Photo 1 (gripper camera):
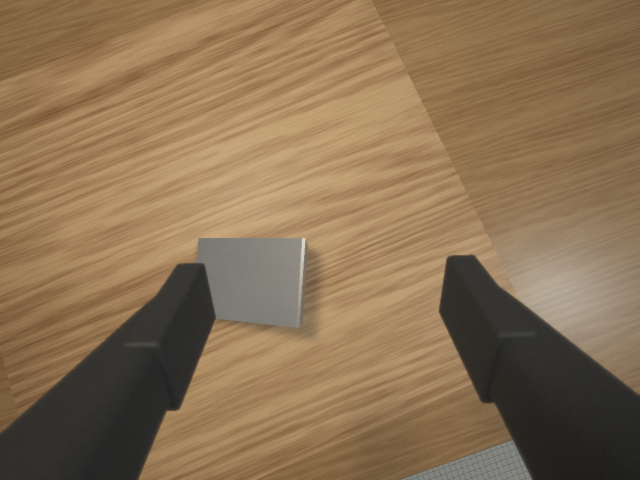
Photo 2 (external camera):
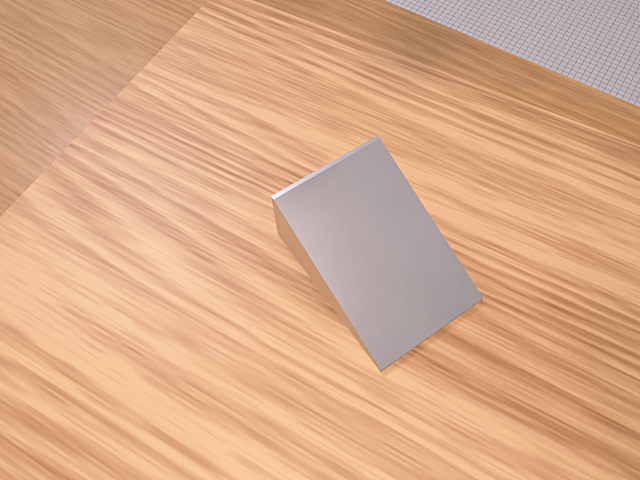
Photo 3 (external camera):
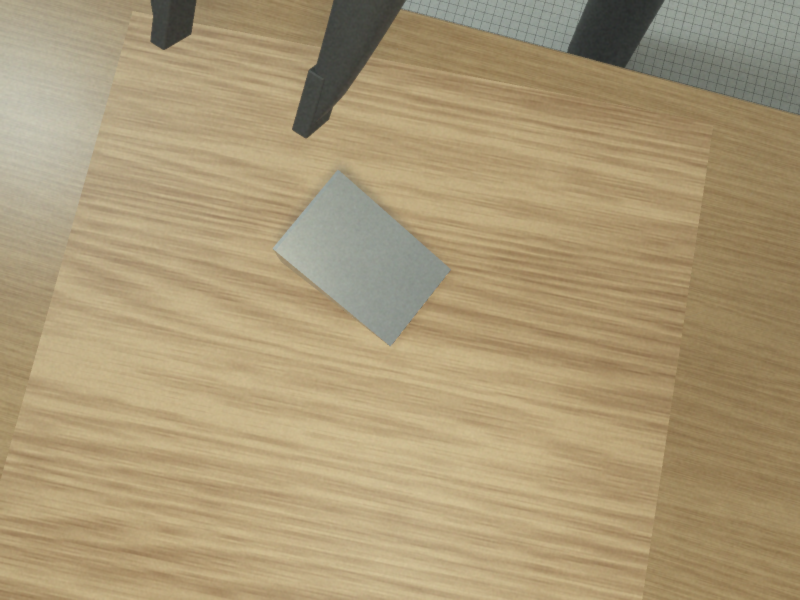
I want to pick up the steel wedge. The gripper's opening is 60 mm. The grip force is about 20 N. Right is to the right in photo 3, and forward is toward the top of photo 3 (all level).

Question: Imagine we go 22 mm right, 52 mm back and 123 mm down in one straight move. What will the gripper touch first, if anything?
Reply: Nothing
